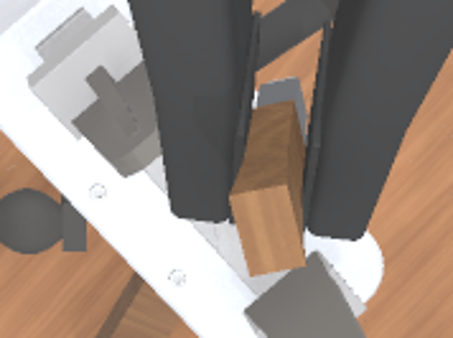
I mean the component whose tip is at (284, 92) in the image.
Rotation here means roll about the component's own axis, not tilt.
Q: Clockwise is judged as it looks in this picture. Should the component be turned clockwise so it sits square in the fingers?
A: Yes

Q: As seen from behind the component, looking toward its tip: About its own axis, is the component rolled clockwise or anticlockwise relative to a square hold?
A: Anticlockwise

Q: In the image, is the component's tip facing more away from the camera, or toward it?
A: Away
